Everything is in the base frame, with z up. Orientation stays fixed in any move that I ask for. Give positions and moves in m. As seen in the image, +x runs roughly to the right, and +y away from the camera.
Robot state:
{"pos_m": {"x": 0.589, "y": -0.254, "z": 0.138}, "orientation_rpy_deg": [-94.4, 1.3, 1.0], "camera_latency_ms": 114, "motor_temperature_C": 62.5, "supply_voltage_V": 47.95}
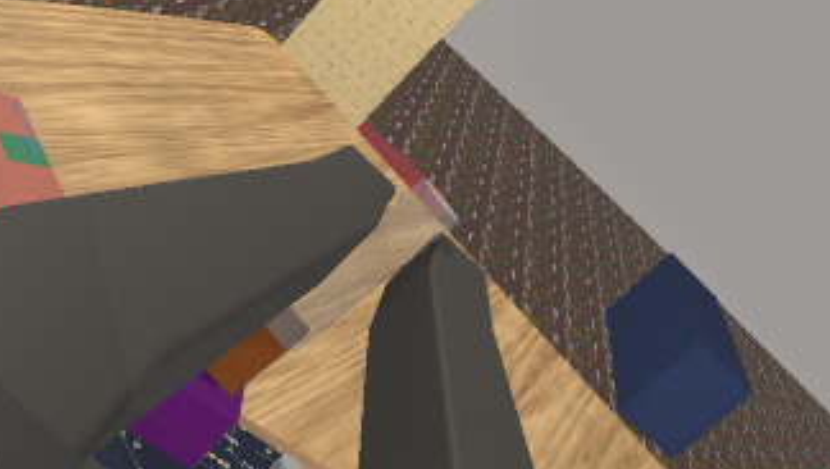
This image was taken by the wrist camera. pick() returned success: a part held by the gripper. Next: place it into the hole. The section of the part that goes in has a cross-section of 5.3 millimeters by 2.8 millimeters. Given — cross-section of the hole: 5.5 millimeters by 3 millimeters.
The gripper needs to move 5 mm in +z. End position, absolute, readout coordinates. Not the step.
{"x": 0.589, "y": -0.254, "z": 0.143}
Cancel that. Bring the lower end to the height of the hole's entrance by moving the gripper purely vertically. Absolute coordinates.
{"x": 0.589, "y": -0.254, "z": 0.135}
